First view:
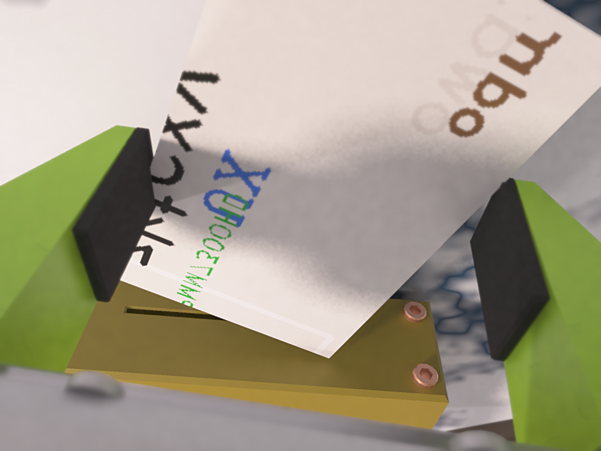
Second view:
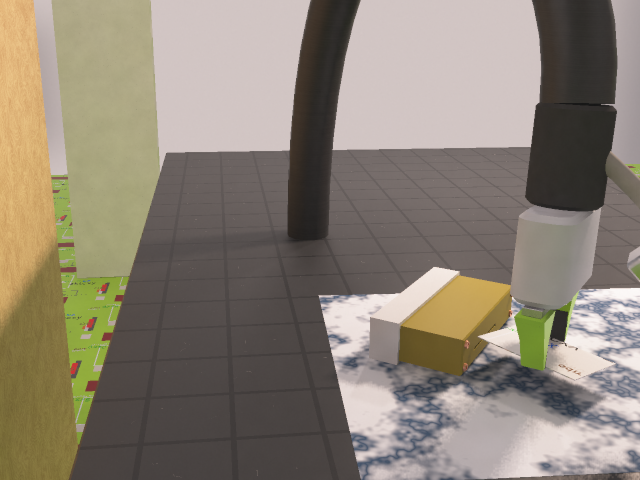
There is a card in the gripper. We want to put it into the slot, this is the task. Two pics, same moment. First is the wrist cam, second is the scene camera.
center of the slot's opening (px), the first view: (231, 317)
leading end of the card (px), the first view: (226, 318)
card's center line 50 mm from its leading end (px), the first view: (326, 164)
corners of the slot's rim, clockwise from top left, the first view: (130, 307), (332, 322), (332, 327), (128, 312)
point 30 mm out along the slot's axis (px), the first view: (229, 237)
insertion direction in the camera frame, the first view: [-0.08, 0.71, 0.70]
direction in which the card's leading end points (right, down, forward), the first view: [-0.43, 0.64, 0.64]
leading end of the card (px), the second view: (498, 330)
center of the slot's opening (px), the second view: (485, 336)
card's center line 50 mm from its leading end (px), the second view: (552, 353)
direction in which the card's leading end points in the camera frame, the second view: [-0.63, -0.26, 0.73]
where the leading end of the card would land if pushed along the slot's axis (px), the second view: (485, 327)
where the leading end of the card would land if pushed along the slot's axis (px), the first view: (227, 343)
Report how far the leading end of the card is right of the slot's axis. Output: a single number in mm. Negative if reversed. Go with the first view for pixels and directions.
-1
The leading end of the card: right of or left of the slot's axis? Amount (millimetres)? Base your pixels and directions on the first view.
left, 1 mm
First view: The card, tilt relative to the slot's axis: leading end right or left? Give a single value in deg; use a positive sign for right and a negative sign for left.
-21
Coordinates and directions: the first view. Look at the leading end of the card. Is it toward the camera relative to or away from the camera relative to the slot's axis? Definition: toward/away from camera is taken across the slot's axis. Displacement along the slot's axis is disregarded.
toward
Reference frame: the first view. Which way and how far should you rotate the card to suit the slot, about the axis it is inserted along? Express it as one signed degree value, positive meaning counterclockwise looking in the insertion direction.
+5°
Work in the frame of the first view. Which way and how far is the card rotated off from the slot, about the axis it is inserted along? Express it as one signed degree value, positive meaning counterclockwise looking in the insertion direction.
-5°
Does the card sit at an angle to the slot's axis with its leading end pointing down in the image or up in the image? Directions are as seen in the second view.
up
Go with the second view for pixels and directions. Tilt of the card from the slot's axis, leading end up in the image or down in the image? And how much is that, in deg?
up, 9°
